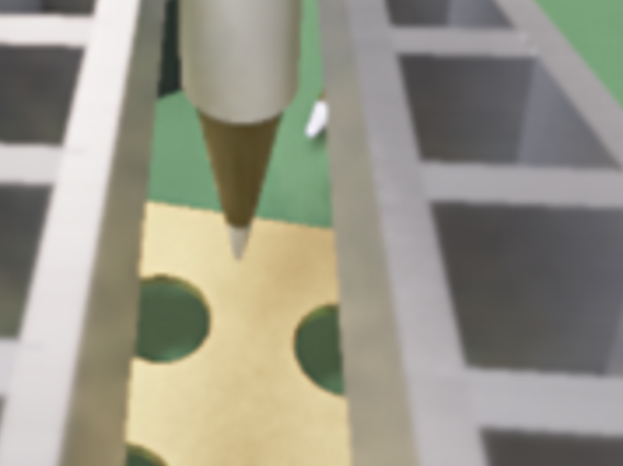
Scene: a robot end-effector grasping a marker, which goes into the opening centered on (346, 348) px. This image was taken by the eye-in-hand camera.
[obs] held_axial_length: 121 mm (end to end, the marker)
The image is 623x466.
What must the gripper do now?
Move the marker 16.7 mm to the right and 3.7 mm further from the camera. Then guide it straight in.
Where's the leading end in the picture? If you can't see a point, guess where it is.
(238, 256)
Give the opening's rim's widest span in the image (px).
112
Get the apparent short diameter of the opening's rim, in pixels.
93
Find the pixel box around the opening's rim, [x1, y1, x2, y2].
[292, 302, 400, 399]
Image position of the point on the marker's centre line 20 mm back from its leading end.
(239, 159)
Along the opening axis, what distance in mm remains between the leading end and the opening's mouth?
23.5 mm
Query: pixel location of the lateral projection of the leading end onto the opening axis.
(355, 249)
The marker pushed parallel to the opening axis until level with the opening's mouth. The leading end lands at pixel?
(237, 355)
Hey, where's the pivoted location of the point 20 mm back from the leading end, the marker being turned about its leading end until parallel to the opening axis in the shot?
(239, 159)
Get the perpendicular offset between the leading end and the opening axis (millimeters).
17.1
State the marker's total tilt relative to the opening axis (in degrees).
0
